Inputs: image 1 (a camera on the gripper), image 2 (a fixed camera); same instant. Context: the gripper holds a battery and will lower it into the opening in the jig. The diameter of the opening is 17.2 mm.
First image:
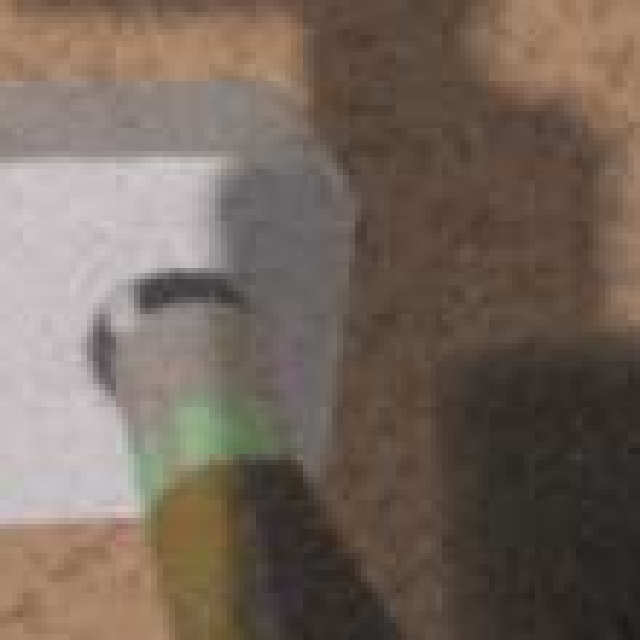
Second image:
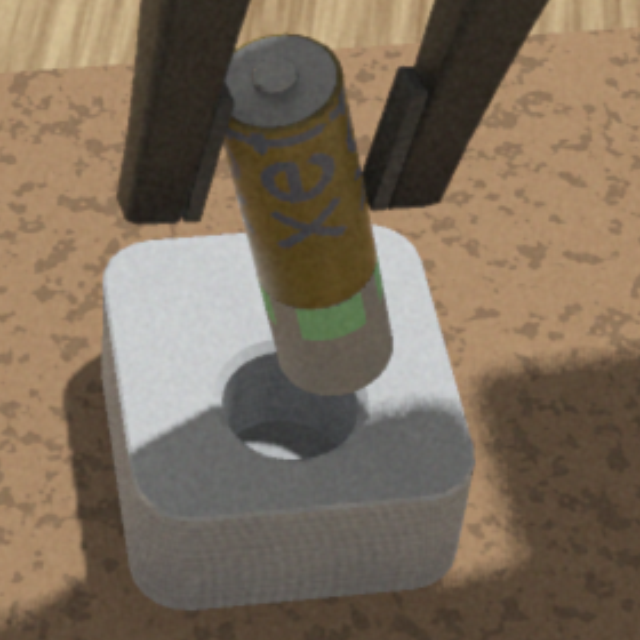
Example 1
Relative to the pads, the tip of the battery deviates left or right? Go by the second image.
right
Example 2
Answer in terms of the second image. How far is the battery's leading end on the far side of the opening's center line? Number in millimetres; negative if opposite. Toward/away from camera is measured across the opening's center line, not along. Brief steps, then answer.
The second image: tip at (335, 349), opening at (290, 398)
The first image: tip at (187, 354), opening at (177, 351)
Let g be the gap along the axis, d the offset away from the second image's camera, and s the offset to the right in the second image
s ≈ 4.8 mm
In the second image it looks 6.7 mm out along the axis: 0.63 g + 0.78 d - 0.01 s = 6.7
In the first image it looks 0.5 mm out along the axis: 0.57 g - 0.43 d - 0.7 s = 0.5
Solving: g = 8.3 mm, d = 2.0 mm
Final answer: 2.0
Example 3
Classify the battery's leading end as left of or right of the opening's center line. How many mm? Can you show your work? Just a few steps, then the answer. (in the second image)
Tip at (335, 349), opening at (290, 398)
Gap along the axis ≈ 8.3 mm
Pushed straight in, it lands at (330, 391)
Its miss has a component of 38.5 px right
Scale that way ≈ 8.02 px/mm
Offset = 38.5 / 8.02 = 4.8 mm
Final answer: right, 4.8 mm
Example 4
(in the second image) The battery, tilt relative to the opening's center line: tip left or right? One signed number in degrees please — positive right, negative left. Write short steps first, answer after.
Tip at (335, 349)
50 mm back along its center line: (276, 80)
If it were straight, that would be at (373, 50)
The difference has a component of 92.7 px left
At about 9.39 px/mm, that's 92.7 / 9.39 = 9.9 mm
Its tail end leans asin(9.9 / 50) = 11° that way, so its tip points right
Final answer: 11
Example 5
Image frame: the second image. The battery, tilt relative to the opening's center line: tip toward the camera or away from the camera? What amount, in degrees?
away, 6°
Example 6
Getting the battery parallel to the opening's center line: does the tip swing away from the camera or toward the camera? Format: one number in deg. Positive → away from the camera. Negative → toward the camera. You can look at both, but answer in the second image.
-6
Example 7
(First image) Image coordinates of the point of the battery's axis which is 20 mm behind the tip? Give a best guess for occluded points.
(235, 530)
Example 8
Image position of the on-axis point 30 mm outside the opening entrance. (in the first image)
(236, 557)
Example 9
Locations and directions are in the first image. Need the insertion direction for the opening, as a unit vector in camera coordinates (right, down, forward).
[-0.12, -0.43, 0.89]
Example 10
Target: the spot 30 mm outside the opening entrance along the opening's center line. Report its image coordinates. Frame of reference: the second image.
(308, 236)
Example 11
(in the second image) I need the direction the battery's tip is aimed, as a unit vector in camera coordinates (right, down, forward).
[0.20, 0.63, 0.75]
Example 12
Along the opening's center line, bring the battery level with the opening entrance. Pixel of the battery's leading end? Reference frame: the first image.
(173, 307)
